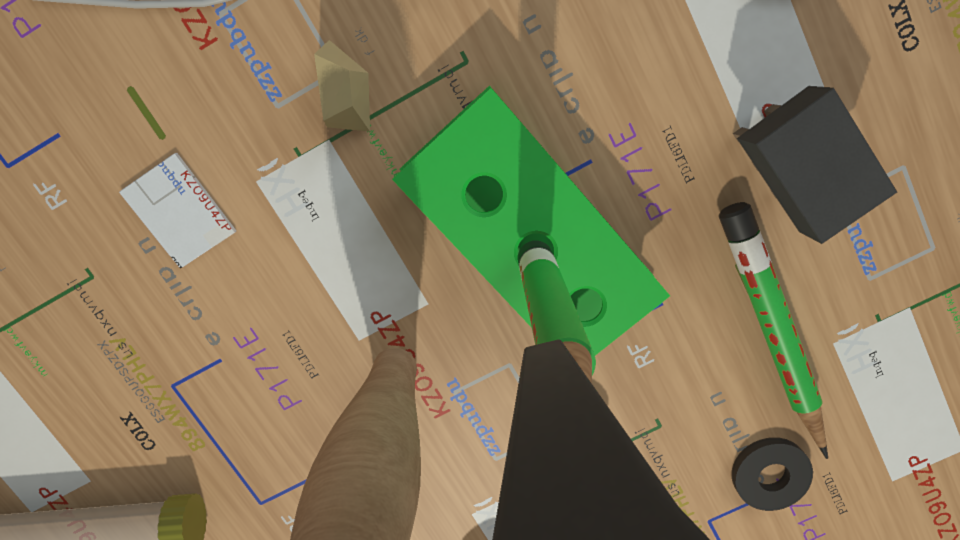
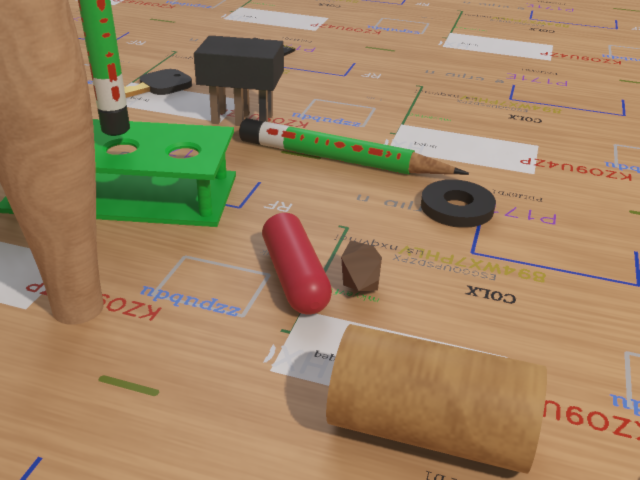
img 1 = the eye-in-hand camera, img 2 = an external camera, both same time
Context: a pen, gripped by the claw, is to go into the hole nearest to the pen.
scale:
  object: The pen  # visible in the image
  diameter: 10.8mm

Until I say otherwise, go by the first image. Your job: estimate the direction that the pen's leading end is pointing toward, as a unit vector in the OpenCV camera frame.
[0.00, -0.27, 0.96]
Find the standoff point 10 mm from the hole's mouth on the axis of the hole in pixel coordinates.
[538, 261]
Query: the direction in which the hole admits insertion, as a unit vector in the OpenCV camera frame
[-0.01, -0.29, 0.96]
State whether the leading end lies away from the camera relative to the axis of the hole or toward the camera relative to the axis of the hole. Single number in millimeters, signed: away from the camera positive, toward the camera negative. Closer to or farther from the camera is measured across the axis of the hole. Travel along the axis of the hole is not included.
-0.6
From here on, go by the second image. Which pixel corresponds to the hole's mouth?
[121, 146]
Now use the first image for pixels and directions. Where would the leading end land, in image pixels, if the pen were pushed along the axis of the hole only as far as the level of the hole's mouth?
[533, 251]
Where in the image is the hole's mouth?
[536, 252]
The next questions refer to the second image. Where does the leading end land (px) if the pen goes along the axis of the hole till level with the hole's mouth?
[118, 146]
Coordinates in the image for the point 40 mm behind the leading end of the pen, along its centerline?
[98, 26]
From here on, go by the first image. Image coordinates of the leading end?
[535, 256]
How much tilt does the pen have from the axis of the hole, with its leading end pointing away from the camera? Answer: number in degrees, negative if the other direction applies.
1
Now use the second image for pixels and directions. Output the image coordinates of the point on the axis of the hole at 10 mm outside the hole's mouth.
[117, 122]
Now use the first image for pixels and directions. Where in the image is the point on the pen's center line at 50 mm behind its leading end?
[551, 310]
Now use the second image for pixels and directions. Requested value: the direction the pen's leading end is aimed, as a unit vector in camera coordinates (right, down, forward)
[-0.01, 0.83, 0.56]
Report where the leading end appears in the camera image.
[116, 130]
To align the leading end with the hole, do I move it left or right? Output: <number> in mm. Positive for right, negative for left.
0.9
